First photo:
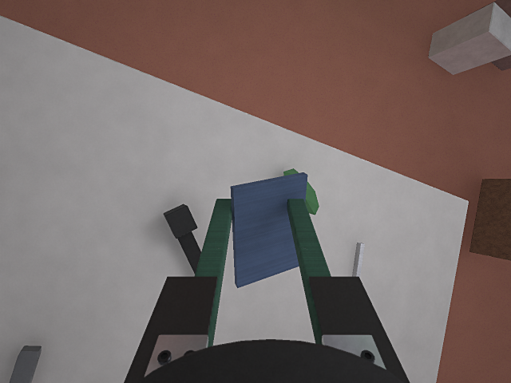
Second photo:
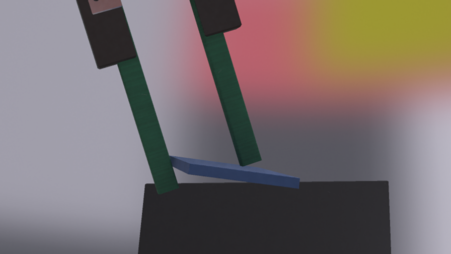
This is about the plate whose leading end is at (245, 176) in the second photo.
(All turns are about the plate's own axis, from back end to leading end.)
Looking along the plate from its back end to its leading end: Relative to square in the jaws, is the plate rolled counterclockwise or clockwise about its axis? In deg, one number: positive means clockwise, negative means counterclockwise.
-26
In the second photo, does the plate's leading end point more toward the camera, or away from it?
toward
